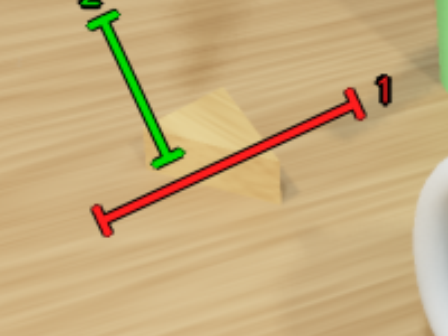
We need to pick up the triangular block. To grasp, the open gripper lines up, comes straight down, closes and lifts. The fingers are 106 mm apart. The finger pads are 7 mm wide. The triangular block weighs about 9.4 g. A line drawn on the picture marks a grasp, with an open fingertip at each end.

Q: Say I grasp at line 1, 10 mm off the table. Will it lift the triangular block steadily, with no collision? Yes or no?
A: Yes
